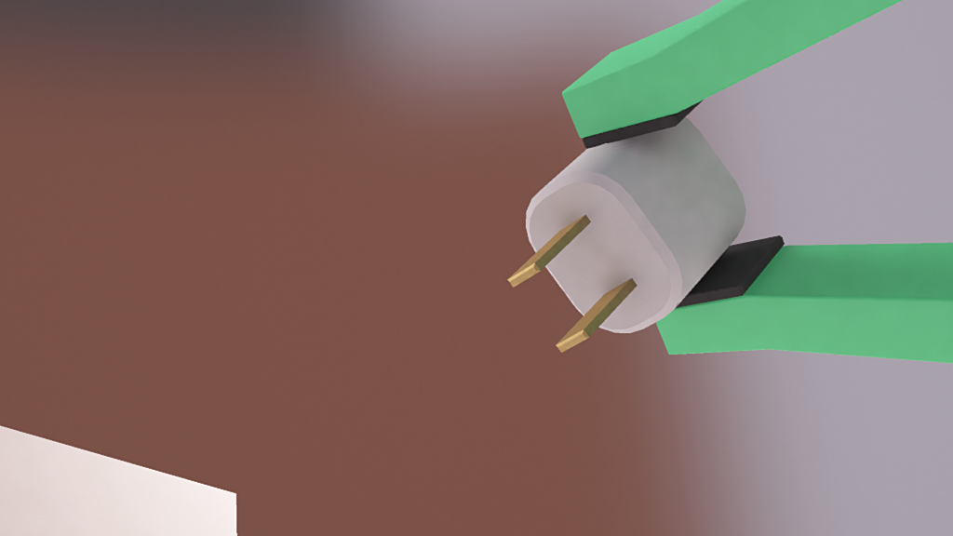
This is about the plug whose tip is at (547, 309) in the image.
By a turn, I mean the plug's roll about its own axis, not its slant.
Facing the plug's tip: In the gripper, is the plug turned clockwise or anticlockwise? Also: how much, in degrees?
16° anticlockwise

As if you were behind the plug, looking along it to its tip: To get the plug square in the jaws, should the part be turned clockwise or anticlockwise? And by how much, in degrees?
16° anticlockwise

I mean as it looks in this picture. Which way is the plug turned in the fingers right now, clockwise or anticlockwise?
Anticlockwise
